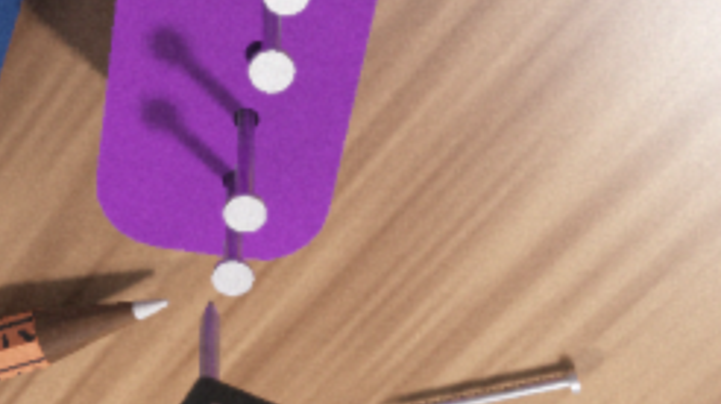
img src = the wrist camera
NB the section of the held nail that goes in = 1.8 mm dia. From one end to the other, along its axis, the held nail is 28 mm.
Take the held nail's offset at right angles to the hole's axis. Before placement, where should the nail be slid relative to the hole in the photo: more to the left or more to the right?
It should be slid more to the right.
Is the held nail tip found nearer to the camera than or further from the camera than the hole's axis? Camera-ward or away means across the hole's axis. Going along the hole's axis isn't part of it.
Further
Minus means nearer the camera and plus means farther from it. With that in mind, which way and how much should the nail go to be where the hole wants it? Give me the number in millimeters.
-6.7 mm
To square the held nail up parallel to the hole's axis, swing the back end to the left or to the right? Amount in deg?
0.7° left
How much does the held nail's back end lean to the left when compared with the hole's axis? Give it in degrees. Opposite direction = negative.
-0.7
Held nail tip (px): (210, 300)
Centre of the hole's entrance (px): (258, 53)
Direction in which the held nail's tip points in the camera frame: [0.00, -0.68, 0.73]
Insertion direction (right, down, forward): [0.01, -0.65, 0.76]
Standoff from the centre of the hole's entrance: 34.7 mm
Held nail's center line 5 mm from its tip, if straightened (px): (209, 334)
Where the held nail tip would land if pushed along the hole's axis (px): (218, 110)
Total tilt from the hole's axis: 2.2°
